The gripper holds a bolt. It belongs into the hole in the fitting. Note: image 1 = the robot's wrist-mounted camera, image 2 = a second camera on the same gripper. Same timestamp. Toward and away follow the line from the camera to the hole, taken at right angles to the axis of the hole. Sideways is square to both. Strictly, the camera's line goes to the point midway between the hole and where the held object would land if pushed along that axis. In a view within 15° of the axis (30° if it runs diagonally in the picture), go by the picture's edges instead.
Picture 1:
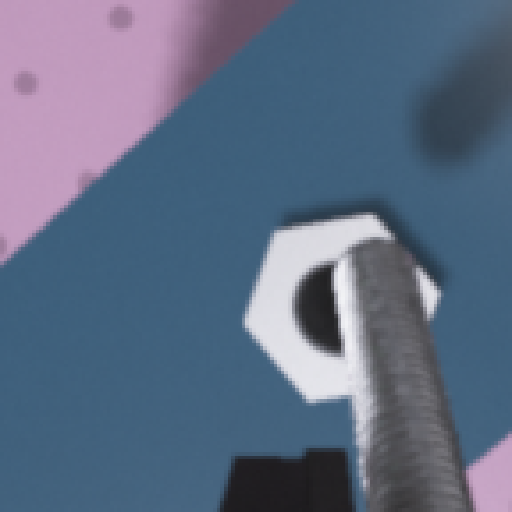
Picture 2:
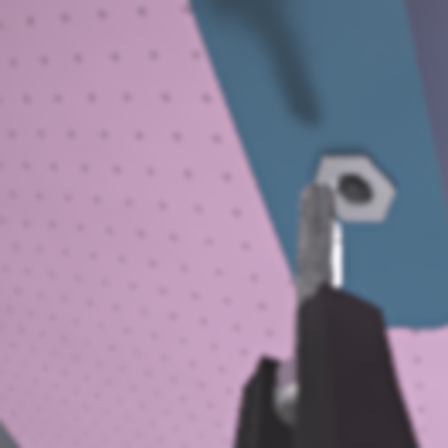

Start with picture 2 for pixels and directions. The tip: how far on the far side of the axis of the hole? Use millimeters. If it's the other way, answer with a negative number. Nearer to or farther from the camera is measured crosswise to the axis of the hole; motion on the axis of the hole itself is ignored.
-4.9
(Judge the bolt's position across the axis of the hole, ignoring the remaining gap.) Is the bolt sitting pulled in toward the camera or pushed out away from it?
Pulled in toward the camera, 4.9 mm.
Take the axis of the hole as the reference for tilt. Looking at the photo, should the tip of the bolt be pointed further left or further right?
It should be pointed further right.
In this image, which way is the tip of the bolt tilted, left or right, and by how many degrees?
Left, 16 degrees
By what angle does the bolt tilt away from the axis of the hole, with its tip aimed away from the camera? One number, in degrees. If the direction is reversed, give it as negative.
+14
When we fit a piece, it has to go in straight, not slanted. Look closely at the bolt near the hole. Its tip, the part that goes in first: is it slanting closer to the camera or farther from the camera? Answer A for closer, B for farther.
B
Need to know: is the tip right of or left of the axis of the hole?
left
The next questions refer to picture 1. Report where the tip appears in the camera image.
(375, 272)
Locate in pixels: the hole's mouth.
(340, 308)
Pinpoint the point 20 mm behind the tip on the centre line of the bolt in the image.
(400, 407)
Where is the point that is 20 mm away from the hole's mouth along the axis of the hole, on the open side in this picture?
(284, 357)
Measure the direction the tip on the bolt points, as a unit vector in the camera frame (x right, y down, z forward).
[-0.01, -0.32, 0.95]
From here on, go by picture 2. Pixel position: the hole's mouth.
(353, 190)
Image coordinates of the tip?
(318, 196)
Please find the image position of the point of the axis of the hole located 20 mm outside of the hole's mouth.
(311, 263)
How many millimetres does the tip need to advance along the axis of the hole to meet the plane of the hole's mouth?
11.0 mm
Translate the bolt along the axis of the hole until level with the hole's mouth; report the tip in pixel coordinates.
(342, 159)
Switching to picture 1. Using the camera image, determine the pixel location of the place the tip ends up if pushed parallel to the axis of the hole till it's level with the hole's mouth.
(399, 251)
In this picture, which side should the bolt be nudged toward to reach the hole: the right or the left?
It should be nudged toward the left.
